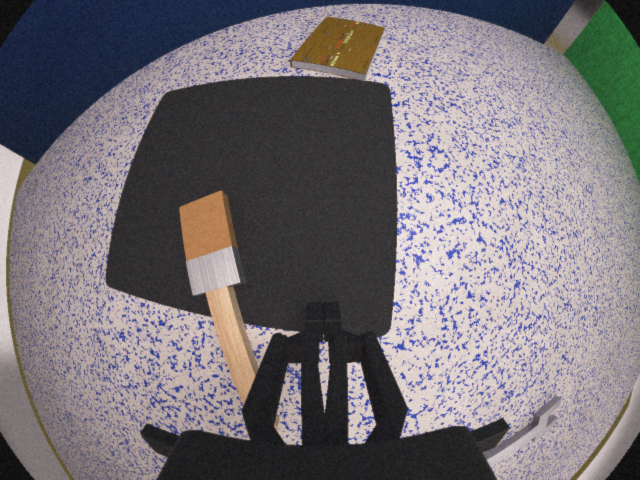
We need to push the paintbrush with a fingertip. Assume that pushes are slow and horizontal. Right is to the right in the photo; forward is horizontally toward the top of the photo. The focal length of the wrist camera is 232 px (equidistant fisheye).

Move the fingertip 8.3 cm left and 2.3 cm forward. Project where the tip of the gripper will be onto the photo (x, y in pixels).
(210, 275)

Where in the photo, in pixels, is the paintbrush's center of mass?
(221, 297)

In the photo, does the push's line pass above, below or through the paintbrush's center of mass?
Above it

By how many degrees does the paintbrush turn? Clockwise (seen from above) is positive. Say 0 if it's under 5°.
-17
